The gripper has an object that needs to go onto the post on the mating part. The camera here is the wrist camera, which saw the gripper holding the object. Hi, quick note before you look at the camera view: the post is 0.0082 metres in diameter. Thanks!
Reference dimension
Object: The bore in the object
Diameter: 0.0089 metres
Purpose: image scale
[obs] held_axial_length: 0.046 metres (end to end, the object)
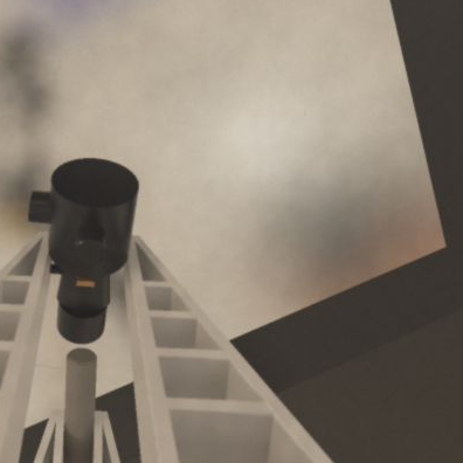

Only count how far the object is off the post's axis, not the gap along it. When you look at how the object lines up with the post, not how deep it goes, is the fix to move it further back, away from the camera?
No

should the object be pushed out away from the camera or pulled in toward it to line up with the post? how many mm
pulled in toward the camera, 2 mm

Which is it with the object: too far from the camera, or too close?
Too far from the camera, 2 mm.

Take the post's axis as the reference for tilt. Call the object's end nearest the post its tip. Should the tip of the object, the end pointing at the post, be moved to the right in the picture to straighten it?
Yes

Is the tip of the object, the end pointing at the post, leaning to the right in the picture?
No

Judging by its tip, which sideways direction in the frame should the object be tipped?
Right

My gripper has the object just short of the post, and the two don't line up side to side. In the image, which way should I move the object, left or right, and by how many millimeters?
Right, 1 mm

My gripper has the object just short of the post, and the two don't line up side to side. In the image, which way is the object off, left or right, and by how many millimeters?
Left, 1 mm

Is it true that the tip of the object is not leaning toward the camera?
Yes

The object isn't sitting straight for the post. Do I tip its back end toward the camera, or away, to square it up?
Away
